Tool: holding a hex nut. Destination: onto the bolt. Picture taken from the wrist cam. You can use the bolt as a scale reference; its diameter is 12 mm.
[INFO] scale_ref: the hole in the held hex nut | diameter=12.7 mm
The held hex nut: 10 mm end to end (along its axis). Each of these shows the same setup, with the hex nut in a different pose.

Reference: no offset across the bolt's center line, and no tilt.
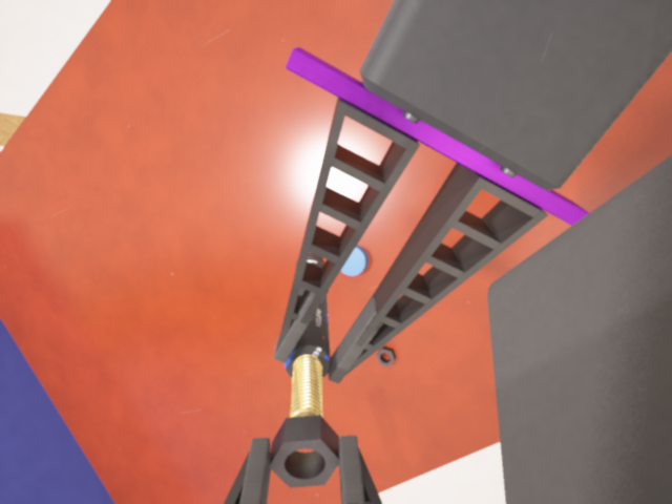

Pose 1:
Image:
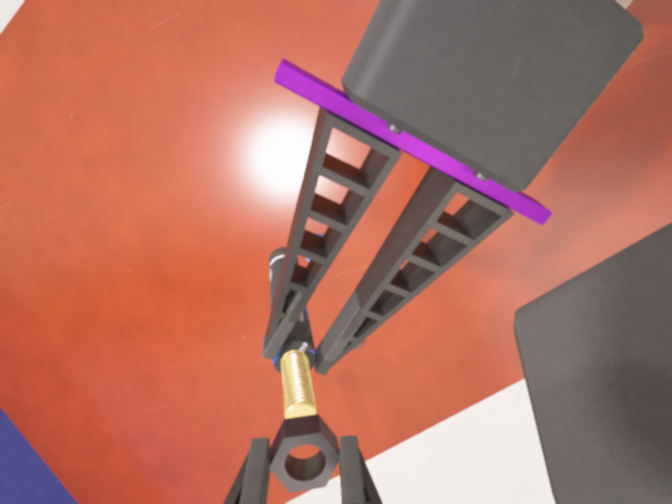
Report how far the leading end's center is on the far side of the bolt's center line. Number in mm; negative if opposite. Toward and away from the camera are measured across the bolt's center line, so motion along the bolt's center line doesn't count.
-3.4
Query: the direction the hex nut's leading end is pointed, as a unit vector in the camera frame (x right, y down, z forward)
[-0.12, -0.19, 0.97]

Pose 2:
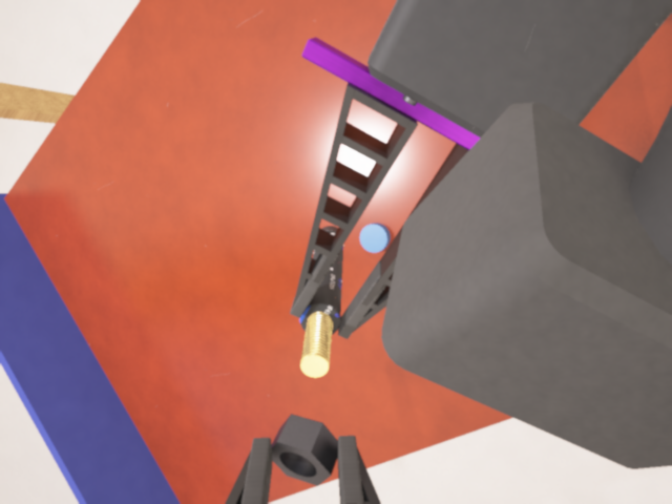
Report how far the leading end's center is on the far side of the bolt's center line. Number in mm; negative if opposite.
0.9
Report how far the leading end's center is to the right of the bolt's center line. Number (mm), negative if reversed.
1.5
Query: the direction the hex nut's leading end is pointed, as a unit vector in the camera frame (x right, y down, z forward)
[0.34, -0.54, 0.77]

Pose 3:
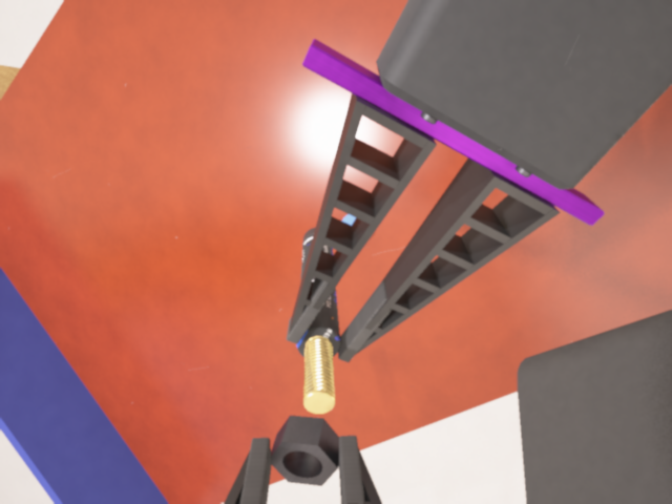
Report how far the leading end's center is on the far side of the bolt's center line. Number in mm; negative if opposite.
-2.8
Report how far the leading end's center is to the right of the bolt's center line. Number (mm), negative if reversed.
-3.5
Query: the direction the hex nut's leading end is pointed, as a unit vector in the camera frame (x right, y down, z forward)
[0.15, -0.45, 0.88]
